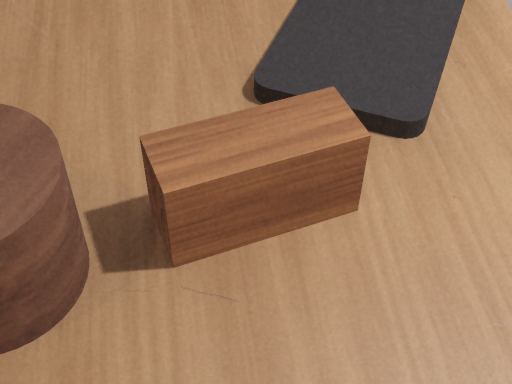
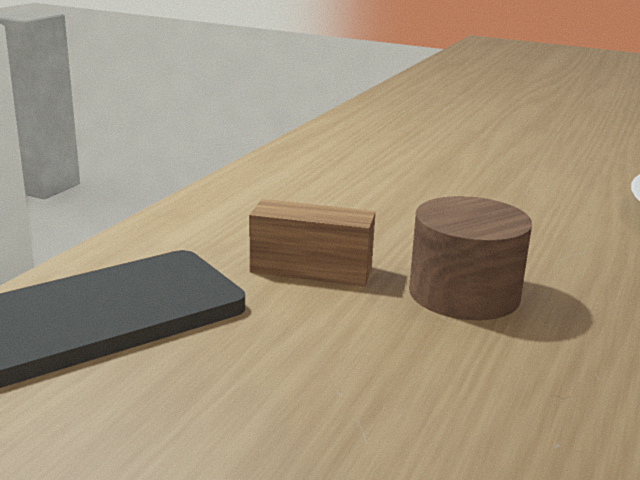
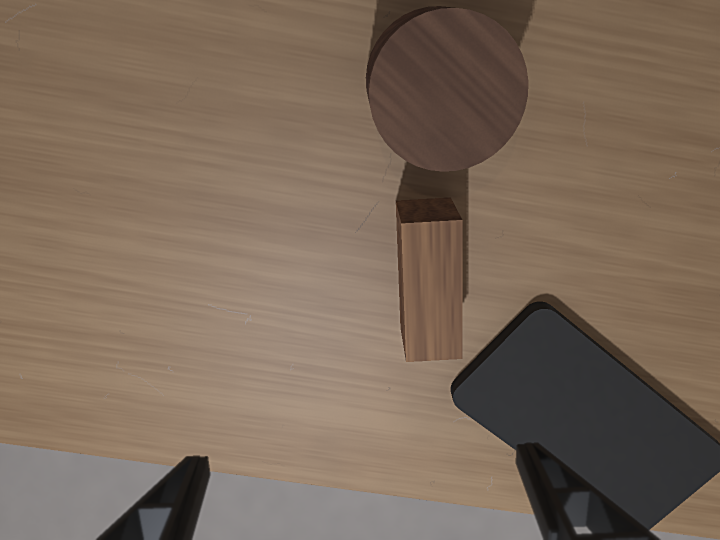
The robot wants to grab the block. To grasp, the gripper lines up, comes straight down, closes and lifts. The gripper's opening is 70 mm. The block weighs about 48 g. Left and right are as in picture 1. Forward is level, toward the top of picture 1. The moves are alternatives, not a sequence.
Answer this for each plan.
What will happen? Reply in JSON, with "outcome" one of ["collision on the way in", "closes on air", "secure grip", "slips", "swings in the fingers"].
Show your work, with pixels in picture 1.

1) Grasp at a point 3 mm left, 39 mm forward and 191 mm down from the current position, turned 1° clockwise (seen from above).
Open fingertips: [162, 124] and [216, 264]
Their height above the table: 22 mm
Way in: clear.
The fingers overlap it by 17 mm from their tips.
Width at the pads: 28 mm
Once gripped, the pads press on it head-on.
Weight: about 48 g
Center of mass: [255, 175], 25 mm horizontally from the middle of where it's gripped
The pads can hold that.
Answer: {"outcome": "secure grip"}

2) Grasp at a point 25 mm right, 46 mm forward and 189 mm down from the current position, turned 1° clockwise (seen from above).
Open fingertips: [234, 108] and [302, 243]
Their height above the table: 23 mm
Way in: clear.
The fingers overlap it by 15 mm from their tips.
Width at the pads: 27 mm
Once gripped, the pads press on it head-on.
Weight: about 48 g
Center of mass: [255, 175], 3 mm horizontally from the middle of where it's gripped
The pads can hold that.
Answer: {"outcome": "secure grip"}

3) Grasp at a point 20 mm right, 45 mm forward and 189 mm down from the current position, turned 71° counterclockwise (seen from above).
Open fingertips: [151, 174] and [350, 170]
Their height above the table: 23 mm
Way in: a finger hits the block at [358, 134].
Answer: {"outcome": "collision on the way in"}

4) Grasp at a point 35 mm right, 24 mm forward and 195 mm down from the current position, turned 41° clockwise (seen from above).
Open fingertips: [261, 311] and [325, 160]
Their height above the table: 17 mm
Way in: a finger hits the block at [324, 115].
Answer: {"outcome": "collision on the way in"}

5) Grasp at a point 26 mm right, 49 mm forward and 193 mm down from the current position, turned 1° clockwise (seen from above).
Open fingertips: [237, 112] and [304, 244]
Their height above the table: 19 mm
Way in: clear.
The fingers overlap it by 19 mm from their tips.
Width at the pads: 28 mm
Once gripped, the pads press on it head-on.
Weight: about 48 g
Center of mass: [255, 175], 5 mm horizontally from the middle of where it's gripped
The pads can hold that.
Answer: {"outcome": "secure grip"}
